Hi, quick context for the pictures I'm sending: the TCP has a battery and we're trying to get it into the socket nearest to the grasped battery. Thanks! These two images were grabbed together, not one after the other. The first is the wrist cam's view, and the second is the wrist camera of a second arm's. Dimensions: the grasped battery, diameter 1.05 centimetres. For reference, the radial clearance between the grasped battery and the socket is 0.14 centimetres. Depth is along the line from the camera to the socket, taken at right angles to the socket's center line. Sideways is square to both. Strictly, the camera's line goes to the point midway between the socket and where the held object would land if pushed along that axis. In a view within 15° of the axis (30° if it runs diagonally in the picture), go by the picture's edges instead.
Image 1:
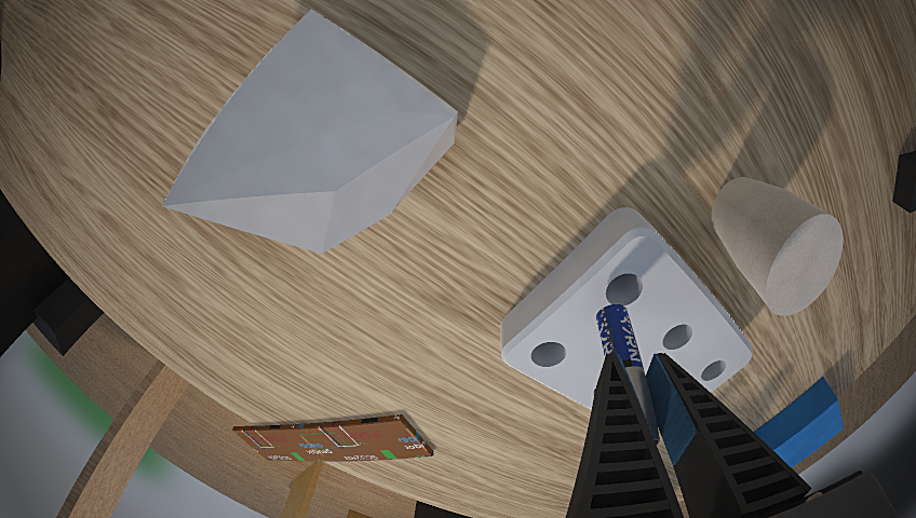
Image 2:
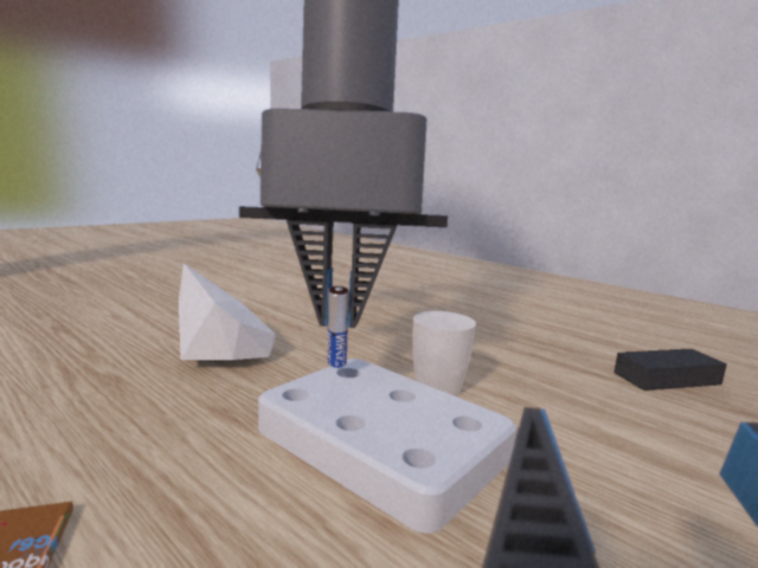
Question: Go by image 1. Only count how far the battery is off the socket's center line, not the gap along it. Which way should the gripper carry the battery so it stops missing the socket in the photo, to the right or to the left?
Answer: It should carry it to the right.
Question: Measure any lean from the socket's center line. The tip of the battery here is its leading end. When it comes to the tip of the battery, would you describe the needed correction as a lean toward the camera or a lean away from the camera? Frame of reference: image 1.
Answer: Away
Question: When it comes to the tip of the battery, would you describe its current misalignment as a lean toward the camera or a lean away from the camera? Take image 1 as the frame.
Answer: Toward
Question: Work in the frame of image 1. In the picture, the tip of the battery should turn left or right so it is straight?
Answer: left
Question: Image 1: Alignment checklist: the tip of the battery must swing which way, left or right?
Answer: left
